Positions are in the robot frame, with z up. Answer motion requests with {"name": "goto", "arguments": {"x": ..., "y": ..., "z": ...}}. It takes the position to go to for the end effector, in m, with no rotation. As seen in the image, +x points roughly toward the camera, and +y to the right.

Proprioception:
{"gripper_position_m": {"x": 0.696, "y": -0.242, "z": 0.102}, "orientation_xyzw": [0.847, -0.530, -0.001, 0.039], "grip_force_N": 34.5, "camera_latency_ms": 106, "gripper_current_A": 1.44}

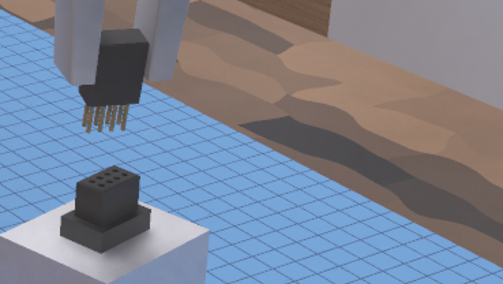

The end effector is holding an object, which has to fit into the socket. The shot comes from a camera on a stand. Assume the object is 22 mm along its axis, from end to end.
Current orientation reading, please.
[0.847, -0.530, -0.001, 0.039]
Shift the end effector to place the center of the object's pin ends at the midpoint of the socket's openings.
{"name": "goto", "arguments": {"x": 0.697, "y": -0.240, "z": 0.091}}
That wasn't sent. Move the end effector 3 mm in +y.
{"name": "goto", "arguments": {"x": 0.696, "y": -0.239, "z": 0.102}}
